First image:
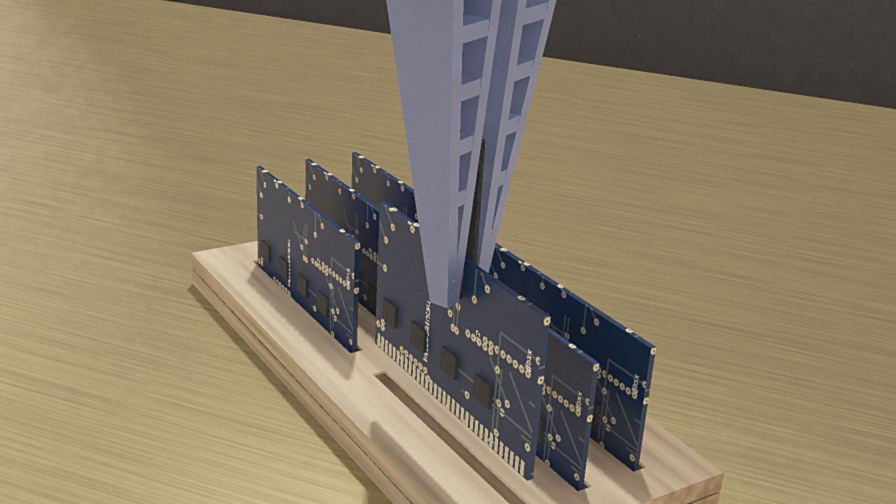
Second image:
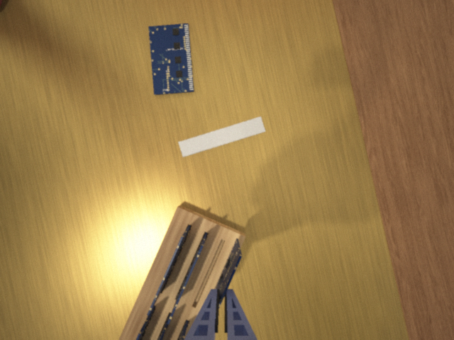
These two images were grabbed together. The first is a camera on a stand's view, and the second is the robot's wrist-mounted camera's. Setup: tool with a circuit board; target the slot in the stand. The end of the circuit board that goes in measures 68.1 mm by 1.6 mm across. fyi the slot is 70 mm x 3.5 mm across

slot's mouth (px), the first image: x=445, y=434
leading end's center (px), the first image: x=446, y=405
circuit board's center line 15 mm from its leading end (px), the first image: x=450, y=350
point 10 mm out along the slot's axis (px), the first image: x=447, y=401
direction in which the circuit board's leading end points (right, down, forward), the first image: [-0.06, 0.91, 0.41]
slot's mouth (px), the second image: x=208, y=273
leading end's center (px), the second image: x=221, y=274
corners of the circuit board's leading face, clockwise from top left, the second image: x=235, y=239, x=237, y=240, x=207, y=309, x=205, y=308
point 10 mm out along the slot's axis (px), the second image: x=207, y=278
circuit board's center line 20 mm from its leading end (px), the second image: x=221, y=286
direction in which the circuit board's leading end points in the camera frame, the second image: [0.00, 0.00, 1.00]
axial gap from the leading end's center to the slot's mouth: 17.7 mm
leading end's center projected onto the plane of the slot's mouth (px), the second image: x=221, y=265
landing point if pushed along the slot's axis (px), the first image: x=442, y=467

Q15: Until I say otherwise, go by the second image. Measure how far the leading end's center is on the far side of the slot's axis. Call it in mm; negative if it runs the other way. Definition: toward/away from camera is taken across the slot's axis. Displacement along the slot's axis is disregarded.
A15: -8.8

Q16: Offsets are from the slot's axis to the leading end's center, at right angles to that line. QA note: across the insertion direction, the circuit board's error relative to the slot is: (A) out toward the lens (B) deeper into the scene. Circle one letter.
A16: A

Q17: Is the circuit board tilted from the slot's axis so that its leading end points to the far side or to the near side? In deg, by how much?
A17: 0.1° to the far side

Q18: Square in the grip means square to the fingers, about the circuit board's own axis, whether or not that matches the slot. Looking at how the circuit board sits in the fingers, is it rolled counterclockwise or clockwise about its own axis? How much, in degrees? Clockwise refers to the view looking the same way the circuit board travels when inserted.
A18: 23.8° clockwise

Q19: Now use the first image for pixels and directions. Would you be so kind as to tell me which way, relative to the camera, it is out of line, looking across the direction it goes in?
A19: Toward the camera

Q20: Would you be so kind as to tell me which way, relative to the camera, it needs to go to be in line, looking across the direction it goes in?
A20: Away from the camera
